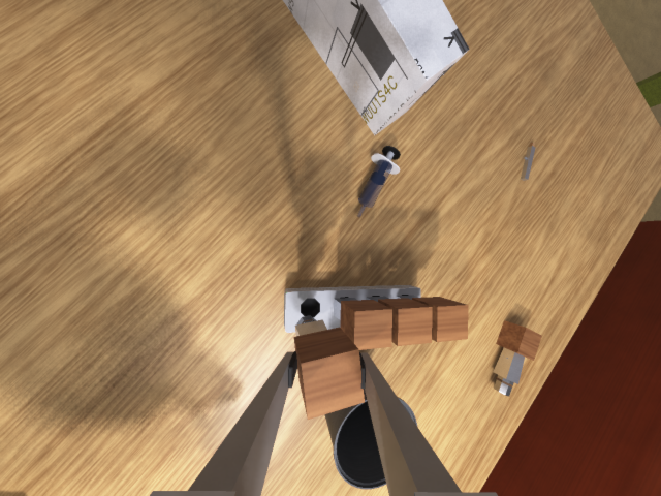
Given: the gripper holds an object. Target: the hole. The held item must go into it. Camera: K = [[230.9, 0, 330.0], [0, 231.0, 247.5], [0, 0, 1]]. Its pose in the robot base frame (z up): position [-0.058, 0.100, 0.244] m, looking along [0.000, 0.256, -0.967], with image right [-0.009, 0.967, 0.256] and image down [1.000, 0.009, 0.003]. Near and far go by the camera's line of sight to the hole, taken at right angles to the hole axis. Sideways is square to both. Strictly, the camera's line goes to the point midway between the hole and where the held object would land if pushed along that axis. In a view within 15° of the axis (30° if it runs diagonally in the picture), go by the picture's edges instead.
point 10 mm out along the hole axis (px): (312, 310)
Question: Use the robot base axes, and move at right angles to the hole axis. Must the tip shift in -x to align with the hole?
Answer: yes
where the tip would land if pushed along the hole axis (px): (302, 316)
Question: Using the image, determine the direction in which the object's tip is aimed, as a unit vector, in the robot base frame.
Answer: [-0.01, 0.00, -1.00]
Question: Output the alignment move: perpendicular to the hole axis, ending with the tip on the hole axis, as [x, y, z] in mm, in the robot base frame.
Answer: [-8.1, 7.7, 0.0]
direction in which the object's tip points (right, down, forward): [-0.26, -0.01, 0.97]
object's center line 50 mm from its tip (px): (318, 350)
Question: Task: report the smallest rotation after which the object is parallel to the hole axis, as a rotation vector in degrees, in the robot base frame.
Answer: [0, 0, 0]
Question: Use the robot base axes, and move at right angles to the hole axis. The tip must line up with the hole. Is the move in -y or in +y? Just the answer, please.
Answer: +y
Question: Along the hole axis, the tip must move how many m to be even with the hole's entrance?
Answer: Hard to tell from this far: about 0.023 to 0.047 m. A closer look would settle it.
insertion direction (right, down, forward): [-0.26, 0.00, 0.97]
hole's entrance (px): (310, 308)
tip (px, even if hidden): (306, 325)
